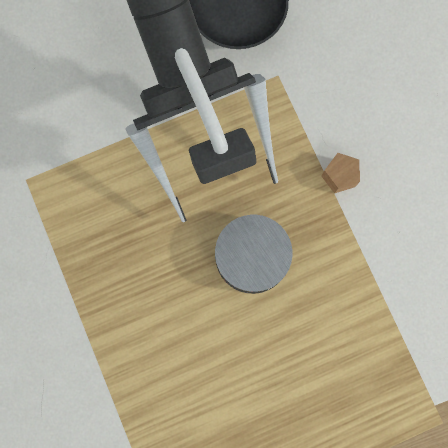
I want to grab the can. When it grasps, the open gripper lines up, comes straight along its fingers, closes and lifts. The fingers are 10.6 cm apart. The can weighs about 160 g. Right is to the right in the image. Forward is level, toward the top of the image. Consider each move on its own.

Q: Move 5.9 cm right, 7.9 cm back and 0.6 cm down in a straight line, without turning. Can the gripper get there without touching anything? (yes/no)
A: no

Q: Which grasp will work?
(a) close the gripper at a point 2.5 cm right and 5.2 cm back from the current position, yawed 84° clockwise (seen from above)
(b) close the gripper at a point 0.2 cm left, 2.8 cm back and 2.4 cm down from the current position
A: (a)

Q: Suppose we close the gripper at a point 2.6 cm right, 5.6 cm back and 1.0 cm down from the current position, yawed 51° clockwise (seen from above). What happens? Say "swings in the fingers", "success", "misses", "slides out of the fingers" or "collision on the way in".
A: success

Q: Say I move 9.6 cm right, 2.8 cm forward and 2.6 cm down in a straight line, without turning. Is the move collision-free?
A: No

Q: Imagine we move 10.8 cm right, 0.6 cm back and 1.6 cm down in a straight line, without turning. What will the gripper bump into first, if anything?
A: The can
